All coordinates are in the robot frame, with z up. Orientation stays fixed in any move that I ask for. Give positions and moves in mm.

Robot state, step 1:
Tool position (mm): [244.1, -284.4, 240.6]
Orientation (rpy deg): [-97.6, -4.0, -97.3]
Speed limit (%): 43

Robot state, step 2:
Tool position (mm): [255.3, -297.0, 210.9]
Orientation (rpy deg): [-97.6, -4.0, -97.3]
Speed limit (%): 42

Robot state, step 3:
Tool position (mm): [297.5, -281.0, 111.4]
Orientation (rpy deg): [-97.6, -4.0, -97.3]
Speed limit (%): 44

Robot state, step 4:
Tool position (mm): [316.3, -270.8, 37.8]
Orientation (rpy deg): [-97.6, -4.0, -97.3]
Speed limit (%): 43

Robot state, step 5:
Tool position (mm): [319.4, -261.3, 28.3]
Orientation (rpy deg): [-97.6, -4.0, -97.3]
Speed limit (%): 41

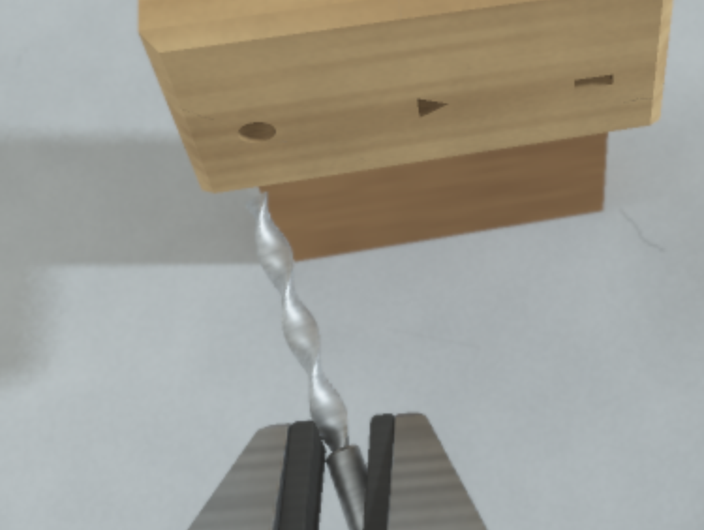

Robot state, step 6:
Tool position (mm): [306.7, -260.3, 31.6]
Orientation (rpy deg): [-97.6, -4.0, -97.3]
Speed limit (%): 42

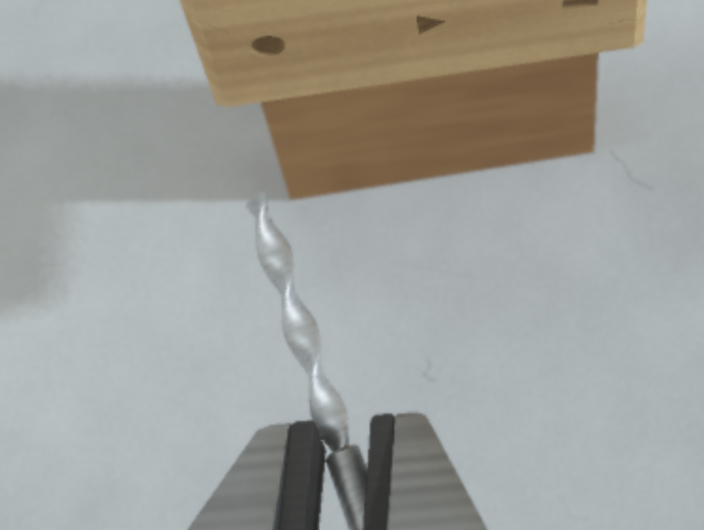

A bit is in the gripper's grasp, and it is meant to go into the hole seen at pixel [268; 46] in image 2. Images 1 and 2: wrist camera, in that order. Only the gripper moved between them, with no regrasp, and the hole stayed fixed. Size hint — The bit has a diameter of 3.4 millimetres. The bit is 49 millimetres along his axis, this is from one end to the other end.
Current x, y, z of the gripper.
[306.7, -260.3, 31.6]
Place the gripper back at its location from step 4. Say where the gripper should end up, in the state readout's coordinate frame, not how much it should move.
[316.3, -270.8, 37.8]
